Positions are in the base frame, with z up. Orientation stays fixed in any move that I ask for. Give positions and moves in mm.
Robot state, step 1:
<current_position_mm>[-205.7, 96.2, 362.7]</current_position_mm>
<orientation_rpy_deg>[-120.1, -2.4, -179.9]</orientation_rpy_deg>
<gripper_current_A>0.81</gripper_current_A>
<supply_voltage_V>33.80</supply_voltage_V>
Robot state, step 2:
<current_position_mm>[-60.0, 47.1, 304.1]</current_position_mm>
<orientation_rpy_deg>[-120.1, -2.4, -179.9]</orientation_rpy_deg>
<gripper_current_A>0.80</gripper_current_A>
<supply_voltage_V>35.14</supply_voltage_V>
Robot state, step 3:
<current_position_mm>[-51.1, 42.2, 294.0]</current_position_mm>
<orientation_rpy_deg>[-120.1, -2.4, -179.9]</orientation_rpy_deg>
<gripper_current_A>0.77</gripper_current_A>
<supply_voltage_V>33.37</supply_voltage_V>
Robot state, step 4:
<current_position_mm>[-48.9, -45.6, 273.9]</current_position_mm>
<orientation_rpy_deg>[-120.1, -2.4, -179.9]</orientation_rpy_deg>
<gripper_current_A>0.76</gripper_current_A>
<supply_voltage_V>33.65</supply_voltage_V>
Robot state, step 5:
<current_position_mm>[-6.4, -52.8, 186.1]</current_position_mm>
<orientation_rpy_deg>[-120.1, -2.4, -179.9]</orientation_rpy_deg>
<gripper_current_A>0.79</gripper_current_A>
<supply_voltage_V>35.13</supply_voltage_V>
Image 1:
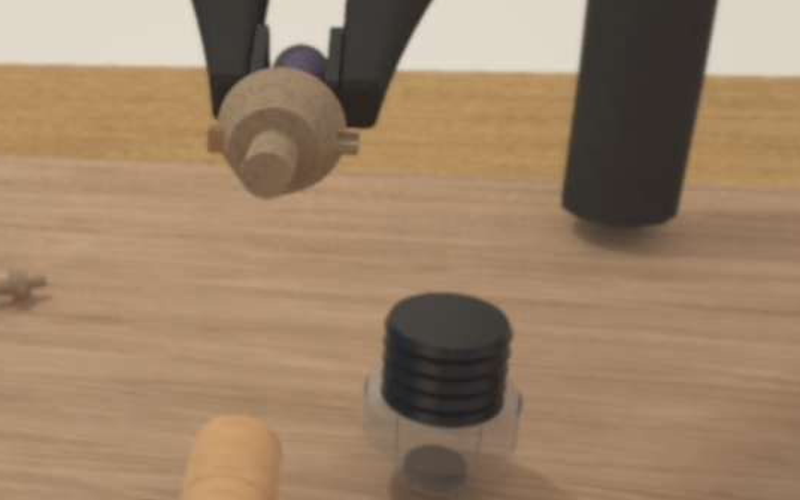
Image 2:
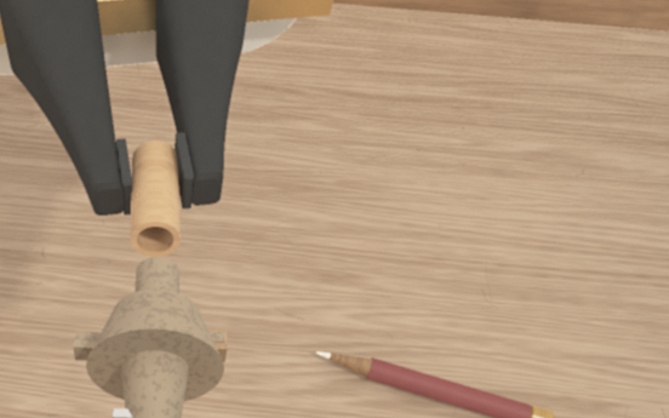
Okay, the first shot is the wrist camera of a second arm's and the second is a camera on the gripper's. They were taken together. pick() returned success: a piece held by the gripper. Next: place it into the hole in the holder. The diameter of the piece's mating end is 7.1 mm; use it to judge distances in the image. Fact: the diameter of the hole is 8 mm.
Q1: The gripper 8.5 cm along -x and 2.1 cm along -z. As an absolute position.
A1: [-91.4, -52.8, 165.1]
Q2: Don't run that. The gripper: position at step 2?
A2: [-60.0, 47.1, 304.1]
